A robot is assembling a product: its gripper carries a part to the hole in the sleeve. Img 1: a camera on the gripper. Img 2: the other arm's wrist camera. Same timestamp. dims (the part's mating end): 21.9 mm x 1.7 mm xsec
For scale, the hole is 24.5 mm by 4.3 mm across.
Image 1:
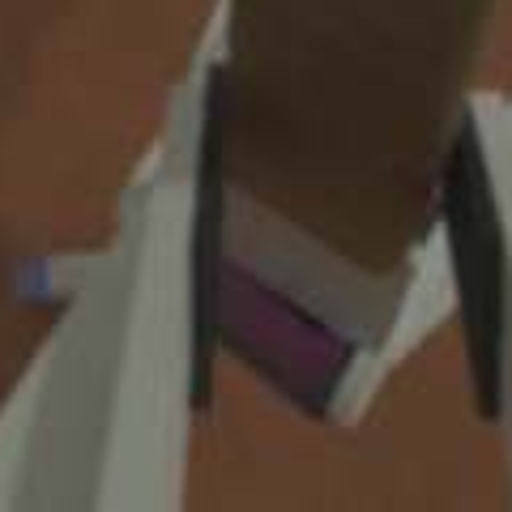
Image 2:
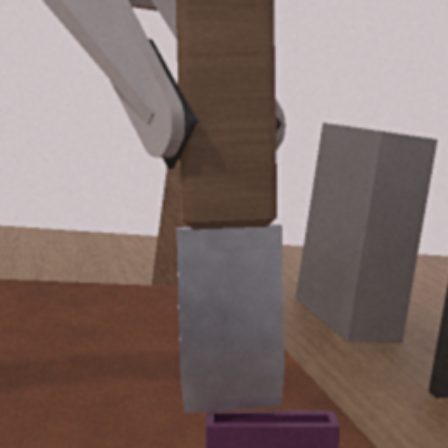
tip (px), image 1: [297, 300]
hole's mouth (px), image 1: [245, 249]
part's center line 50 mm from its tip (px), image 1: [326, 154]
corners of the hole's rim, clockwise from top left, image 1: [174, 167], [343, 301], [322, 336], [152, 199]
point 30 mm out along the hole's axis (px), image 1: [244, 162]
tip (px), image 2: [233, 408]
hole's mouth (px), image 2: [271, 418]
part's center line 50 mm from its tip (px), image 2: [228, 173]
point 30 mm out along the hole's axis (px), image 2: [274, 277]
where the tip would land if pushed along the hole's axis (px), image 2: [233, 415]
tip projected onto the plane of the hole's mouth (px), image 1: [296, 304]

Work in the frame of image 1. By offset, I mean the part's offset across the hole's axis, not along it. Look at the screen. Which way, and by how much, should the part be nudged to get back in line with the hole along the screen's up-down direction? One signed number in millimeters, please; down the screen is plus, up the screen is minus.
-5.7 mm

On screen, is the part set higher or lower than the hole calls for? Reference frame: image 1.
lower

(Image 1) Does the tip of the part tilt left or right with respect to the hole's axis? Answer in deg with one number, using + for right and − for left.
-2.1

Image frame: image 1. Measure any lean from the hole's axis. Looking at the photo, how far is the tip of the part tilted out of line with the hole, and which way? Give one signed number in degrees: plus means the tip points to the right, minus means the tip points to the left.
-2.1°

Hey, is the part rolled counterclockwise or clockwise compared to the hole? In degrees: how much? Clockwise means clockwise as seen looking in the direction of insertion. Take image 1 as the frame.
counterclockwise, 5.3°

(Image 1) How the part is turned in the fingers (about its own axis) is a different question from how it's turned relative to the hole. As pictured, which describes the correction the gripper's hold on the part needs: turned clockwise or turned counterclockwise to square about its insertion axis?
It needs to be turned counterclockwise.

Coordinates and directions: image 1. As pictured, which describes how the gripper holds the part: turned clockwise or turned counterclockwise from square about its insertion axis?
It's held turned clockwise from square.
